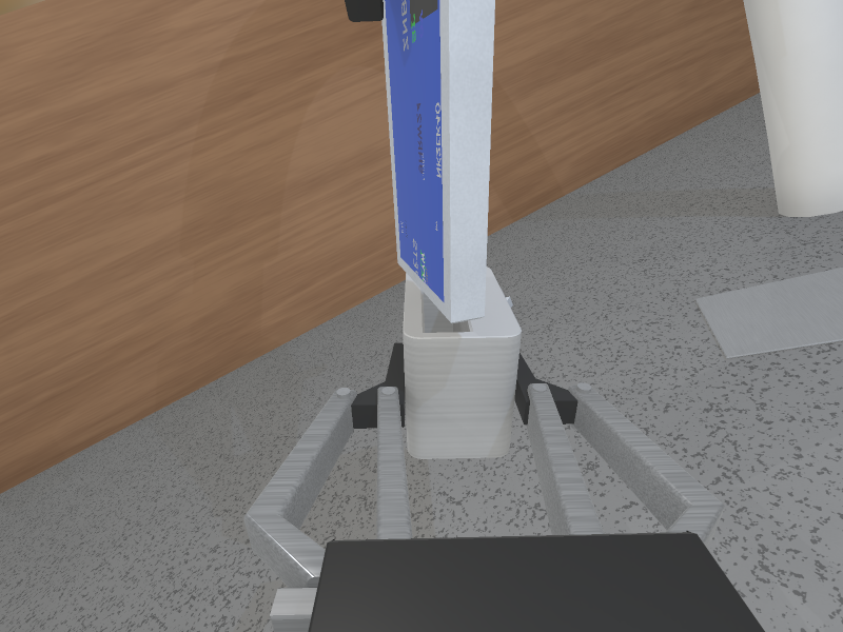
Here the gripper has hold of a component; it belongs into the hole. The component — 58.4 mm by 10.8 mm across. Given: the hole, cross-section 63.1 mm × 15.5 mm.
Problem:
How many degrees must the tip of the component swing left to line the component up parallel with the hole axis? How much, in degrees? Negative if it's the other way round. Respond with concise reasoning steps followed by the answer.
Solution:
Tip at x=434, y=287
50 mm back along its center line: x=430, y=134
If it were straight, that would be at x=434, y=134
The difference has a component of 3.8 px left
At about 3.3 px/mm, that's 3.8 / 3.3 = 1.2 mm
Its rear end leans asin(1.2 / 50) = 1° that way, so its tip points right
=> 1
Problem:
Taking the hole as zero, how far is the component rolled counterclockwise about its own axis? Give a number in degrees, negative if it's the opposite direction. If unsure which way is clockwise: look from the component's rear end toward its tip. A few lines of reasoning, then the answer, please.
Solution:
Across its tip, its midline runs from x=422, y=289 to x=446, y=285
Matched to the hole, that would run from x=421, y=288 to x=446, y=287
So it's rolled about 17° counterclockwise
=> 17
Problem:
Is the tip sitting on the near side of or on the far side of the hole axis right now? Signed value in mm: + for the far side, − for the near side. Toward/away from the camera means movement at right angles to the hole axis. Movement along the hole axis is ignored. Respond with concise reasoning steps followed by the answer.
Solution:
Tip at x=434, y=287, hole at x=442, y=294
Gap along the axis ≈ 10.2 mm
Pushed straight in, it lands at x=434, y=313
Its miss has a component of 18.8 px to the near side
Scale that way ≈ 1.05 px/mm
Offset = 18.8 / 1.05 = 17.9 mm
=> -17.9
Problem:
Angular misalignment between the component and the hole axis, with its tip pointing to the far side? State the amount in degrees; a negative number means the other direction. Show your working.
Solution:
If it were straight, the component would be seen about 68° from end-on
It's seen about 68° from end-on
Its rear end leans 68 - 68 = 0°
=> 0
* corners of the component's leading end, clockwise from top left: x=400, y=265, x=421, y=262, x=480, y=318, x=452, y=323
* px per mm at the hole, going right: 2.5
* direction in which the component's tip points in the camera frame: [0.04, 0.90, 0.44]
